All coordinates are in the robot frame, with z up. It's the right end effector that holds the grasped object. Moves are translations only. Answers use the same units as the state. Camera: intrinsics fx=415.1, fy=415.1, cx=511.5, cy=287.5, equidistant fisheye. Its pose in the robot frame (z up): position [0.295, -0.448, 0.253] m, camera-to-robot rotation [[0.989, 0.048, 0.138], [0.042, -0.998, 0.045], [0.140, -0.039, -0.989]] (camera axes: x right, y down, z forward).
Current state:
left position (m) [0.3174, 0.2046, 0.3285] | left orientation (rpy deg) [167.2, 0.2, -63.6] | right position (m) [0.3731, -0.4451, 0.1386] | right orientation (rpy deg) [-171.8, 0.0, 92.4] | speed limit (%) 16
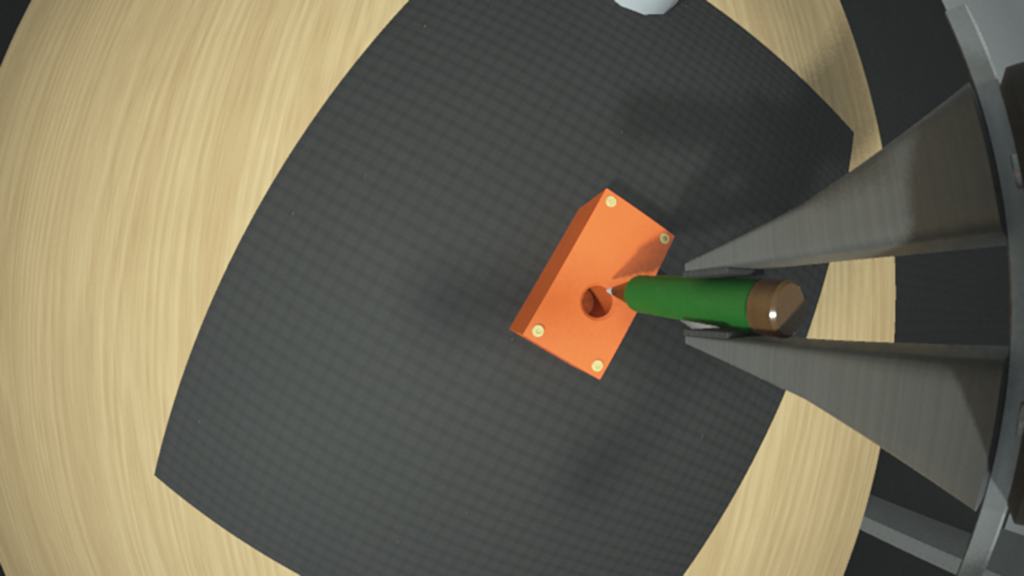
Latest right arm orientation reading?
[-171.8, 0.0, 92.4]

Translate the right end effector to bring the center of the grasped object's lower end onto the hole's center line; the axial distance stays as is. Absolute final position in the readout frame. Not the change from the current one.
[0.3742, -0.4503, 0.1386]

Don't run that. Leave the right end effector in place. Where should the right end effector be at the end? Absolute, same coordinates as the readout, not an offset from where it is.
[0.3731, -0.4451, 0.1386]
